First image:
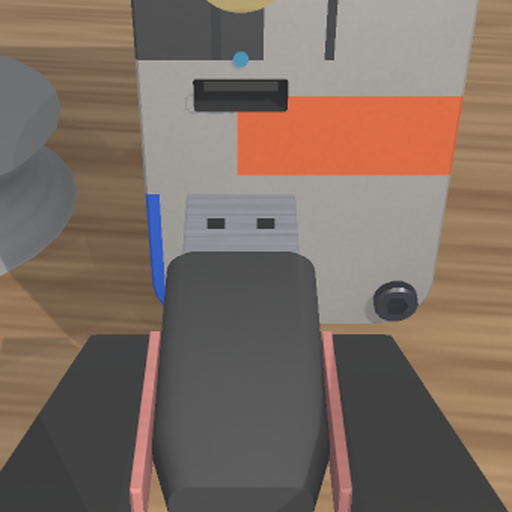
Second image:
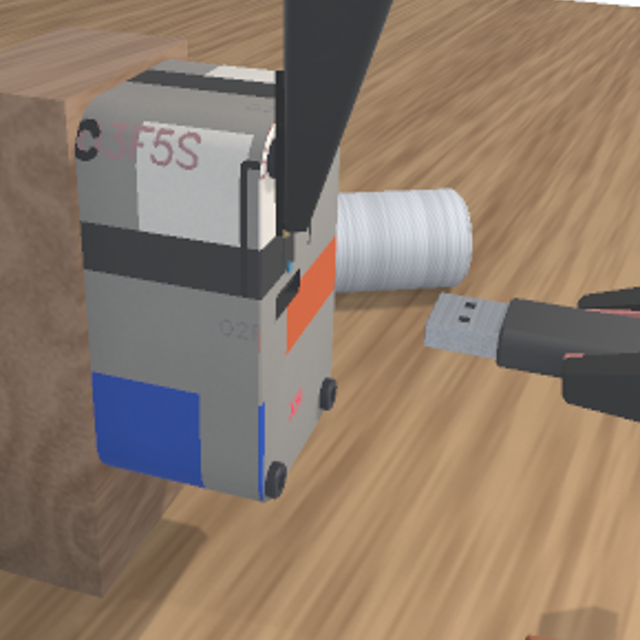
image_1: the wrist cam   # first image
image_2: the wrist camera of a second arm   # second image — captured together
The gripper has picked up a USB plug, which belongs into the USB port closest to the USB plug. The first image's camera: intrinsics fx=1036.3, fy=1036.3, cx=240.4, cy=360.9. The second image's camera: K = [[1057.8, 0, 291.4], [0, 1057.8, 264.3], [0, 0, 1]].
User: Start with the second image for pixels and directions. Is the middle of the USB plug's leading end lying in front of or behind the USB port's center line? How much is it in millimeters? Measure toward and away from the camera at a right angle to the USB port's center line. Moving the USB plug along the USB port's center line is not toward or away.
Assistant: 0.0 mm
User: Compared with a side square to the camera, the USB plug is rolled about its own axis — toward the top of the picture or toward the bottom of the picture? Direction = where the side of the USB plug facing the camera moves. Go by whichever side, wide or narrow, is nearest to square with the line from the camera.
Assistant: down
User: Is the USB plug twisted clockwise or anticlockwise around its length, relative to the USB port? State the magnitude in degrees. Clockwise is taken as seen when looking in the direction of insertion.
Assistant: 0 degrees
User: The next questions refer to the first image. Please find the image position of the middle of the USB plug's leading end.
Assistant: (240, 210)
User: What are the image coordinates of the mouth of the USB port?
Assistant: (240, 95)
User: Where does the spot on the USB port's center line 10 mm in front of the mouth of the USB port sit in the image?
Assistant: (240, 136)
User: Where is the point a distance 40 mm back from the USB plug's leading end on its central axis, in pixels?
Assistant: (240, 487)
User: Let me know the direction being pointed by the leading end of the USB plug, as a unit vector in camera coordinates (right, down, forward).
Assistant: [0.00, -0.69, 0.73]
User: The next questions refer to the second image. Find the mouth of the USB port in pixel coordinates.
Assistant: (288, 293)
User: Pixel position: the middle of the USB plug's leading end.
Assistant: (432, 318)
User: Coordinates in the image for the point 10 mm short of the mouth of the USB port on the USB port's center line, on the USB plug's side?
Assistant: (343, 303)
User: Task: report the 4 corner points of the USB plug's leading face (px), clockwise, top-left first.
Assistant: (440, 291), (438, 314), (423, 346), (425, 322)
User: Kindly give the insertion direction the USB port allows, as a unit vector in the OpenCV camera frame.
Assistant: [-0.94, -0.16, 0.29]
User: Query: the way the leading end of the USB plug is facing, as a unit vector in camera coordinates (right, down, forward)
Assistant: [-0.94, -0.16, 0.29]
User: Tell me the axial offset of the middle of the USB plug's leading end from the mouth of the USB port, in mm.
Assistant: 25.6 mm
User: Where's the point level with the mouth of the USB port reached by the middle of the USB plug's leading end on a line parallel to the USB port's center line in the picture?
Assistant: (288, 293)
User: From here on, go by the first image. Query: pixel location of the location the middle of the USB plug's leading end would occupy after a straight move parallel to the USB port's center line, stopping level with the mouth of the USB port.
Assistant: (240, 95)
